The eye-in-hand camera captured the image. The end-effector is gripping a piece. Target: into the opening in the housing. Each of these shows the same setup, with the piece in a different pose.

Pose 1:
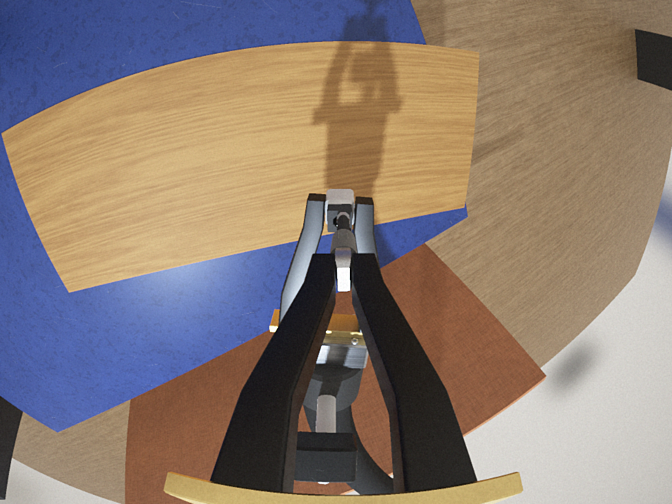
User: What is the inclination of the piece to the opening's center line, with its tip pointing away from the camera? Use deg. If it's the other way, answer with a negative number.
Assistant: -2.0
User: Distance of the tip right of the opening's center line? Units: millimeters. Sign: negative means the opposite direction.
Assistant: 2.0
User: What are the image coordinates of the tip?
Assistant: (343, 217)
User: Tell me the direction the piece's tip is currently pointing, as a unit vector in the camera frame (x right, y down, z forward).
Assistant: [0.02, -0.60, 0.80]

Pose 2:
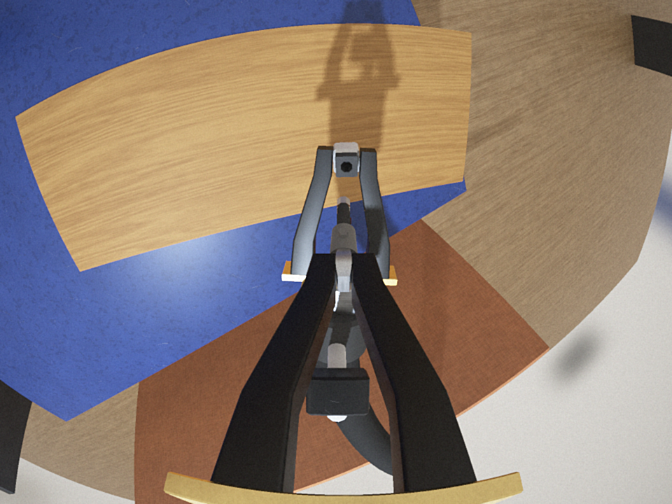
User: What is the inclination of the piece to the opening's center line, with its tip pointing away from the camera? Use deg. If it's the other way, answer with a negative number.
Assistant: -16.3
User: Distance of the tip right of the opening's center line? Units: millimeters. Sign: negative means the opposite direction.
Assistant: -2.2
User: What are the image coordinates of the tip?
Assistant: (343, 200)
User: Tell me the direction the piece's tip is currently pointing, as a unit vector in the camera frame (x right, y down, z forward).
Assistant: [0.01, -0.80, 0.61]

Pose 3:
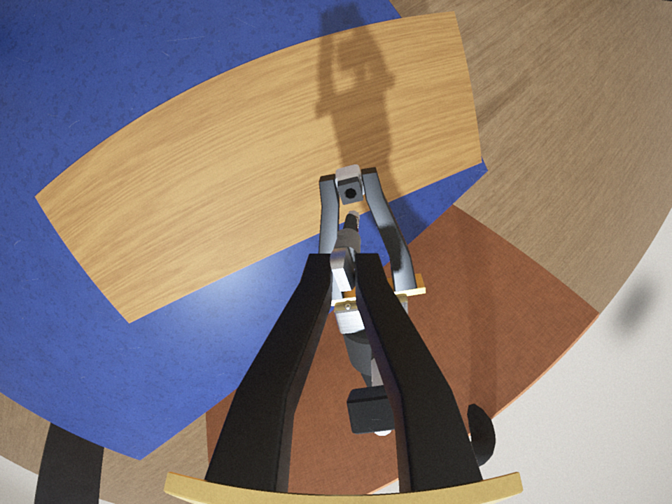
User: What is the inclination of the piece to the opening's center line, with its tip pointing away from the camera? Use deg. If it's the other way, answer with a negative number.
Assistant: -1.4
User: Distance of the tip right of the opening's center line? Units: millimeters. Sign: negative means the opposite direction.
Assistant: 0.9
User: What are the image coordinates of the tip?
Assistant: (353, 215)
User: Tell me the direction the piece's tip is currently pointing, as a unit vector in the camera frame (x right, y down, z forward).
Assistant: [0.14, -0.62, 0.77]

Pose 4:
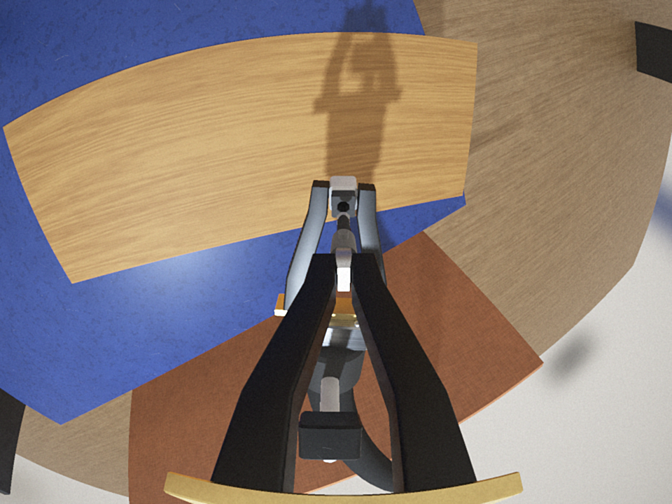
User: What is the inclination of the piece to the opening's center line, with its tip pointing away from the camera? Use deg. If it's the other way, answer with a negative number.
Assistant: 0.0
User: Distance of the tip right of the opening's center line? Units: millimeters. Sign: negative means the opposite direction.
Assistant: 0.0
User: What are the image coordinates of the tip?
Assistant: (343, 217)
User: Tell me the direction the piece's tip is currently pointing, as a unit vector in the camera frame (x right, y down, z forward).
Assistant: [0.02, -0.60, 0.80]

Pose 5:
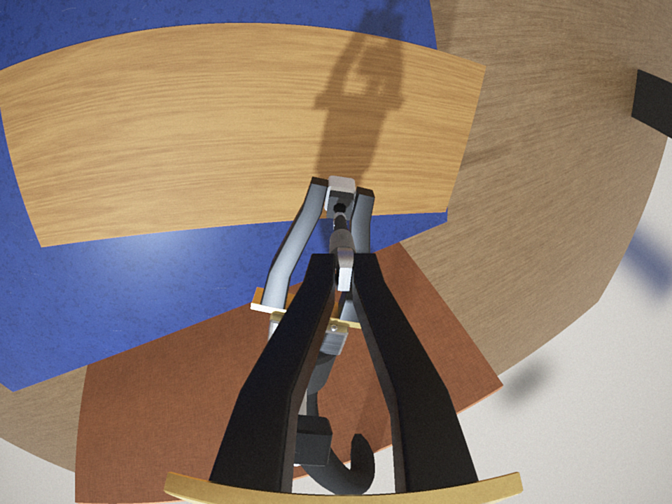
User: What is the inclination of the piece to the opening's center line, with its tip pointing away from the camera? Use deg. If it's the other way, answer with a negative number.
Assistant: 0.1
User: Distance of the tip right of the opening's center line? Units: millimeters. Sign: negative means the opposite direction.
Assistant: -0.2
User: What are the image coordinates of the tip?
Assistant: (339, 217)
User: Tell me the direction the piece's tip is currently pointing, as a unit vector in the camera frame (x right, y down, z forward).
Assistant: [-0.03, -0.60, 0.80]

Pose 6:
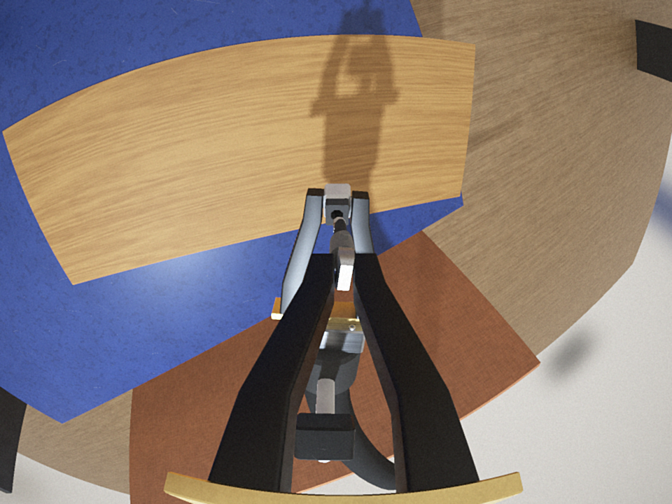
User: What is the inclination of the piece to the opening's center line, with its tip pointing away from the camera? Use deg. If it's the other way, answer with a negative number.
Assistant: 5.1
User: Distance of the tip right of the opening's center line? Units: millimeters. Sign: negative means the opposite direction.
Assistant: 1.3
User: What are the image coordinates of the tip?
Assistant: (339, 222)
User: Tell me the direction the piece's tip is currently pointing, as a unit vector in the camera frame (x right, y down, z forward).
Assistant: [-0.04, -0.54, 0.84]
